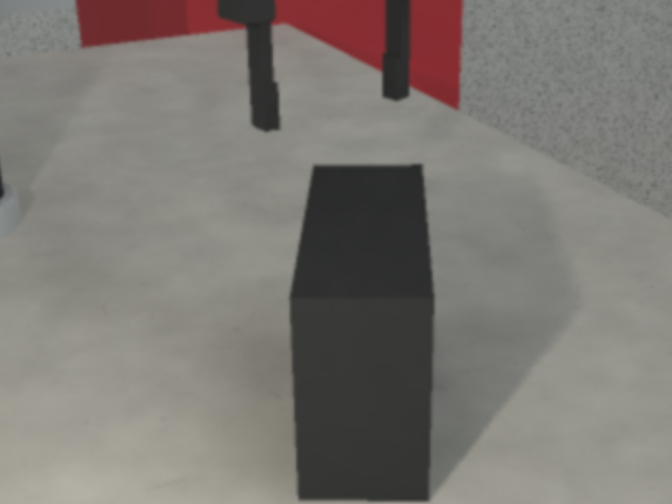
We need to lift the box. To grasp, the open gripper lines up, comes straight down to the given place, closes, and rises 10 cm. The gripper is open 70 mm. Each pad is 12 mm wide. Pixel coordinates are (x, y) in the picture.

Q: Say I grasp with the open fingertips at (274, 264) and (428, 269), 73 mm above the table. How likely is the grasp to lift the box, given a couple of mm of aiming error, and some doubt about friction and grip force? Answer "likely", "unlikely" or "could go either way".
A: could go either way
